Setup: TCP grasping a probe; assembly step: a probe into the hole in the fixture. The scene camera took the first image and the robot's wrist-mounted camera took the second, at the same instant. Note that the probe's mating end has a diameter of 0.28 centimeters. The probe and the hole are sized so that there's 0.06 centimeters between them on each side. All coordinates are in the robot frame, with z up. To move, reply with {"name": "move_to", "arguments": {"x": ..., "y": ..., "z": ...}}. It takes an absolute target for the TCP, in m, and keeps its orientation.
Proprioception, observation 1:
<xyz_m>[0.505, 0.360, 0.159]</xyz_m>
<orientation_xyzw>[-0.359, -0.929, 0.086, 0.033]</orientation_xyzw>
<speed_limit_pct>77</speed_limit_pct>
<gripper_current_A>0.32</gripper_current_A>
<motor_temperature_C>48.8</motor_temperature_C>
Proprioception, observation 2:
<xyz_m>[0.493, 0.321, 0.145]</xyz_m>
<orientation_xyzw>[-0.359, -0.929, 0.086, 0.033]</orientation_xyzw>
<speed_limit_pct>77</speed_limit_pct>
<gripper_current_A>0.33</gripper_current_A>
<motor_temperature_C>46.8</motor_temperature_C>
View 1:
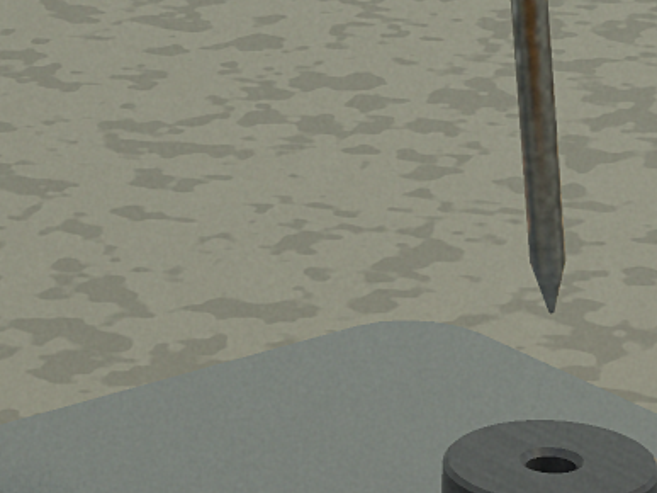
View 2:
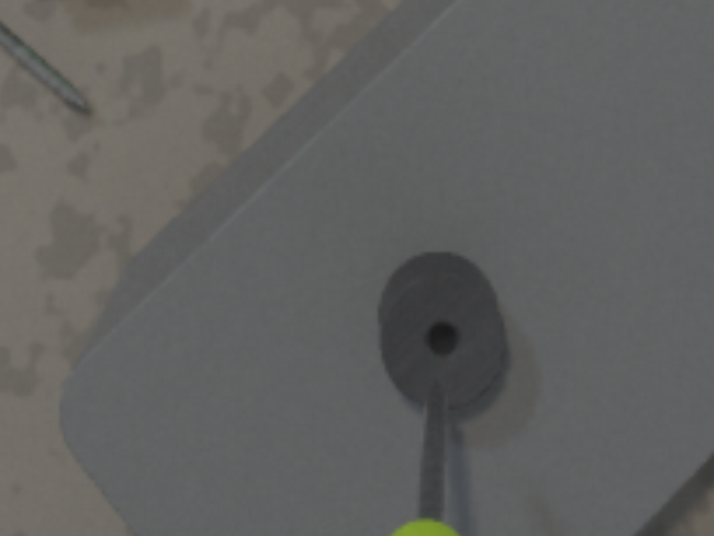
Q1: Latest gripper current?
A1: 0.33 A
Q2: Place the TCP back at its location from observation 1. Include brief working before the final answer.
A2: Now at [0.493, 0.321, 0.145]
Move by [0.012, 0.039, 0.014]
x: 0.493 + 0.012 = 0.505
y: 0.321 + 0.039 = 0.360
z: 0.145 + 0.014 = 0.159
Answer: {"name": "move_to", "arguments": {"x": 0.505, "y": 0.360, "z": 0.159}}
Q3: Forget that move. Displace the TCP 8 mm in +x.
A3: {"name": "move_to", "arguments": {"x": 0.501, "y": 0.321, "z": 0.145}}
